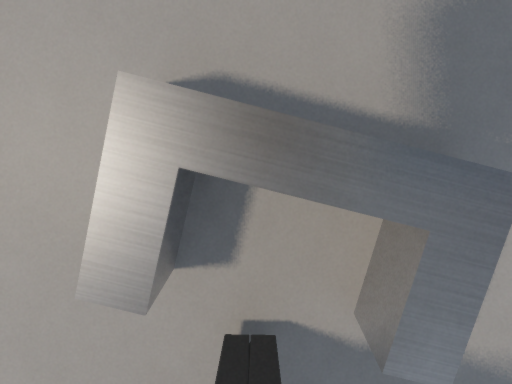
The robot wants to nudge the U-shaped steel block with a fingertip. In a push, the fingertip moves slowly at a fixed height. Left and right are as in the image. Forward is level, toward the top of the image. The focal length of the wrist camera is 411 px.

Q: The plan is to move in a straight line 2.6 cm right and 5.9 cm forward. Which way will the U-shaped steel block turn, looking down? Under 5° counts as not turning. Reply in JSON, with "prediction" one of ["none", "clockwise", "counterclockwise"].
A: {"prediction": "counterclockwise"}
